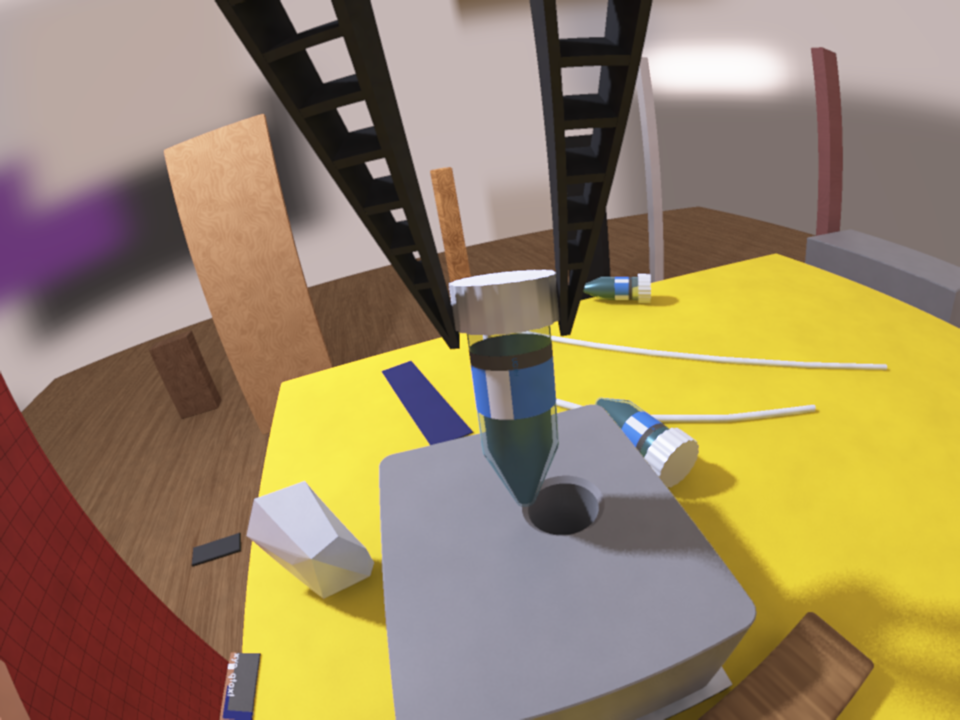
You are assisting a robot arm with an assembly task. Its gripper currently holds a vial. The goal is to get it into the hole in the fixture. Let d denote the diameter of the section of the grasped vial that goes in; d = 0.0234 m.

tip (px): [525, 501]
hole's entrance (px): [563, 504]
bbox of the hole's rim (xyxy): [527, 479, 598, 531]
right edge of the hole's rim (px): [598, 500]
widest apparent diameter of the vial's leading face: 18 px
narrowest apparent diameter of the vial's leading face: 10 px
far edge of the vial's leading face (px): [525, 496]
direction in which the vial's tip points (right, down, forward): [0.12, 0.95, 0.28]
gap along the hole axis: 7 mm
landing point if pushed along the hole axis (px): [527, 515]

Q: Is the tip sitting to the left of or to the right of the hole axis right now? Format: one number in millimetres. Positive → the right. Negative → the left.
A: -12

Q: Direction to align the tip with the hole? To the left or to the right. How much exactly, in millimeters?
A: right, 12 mm

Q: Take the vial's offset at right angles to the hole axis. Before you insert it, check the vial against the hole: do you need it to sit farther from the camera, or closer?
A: Farther

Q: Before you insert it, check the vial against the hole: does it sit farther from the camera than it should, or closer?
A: Closer

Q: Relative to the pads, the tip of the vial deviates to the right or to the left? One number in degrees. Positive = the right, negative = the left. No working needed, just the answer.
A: -1

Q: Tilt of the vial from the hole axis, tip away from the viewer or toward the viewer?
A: toward

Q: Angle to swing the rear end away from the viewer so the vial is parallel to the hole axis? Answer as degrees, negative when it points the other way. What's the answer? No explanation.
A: -12
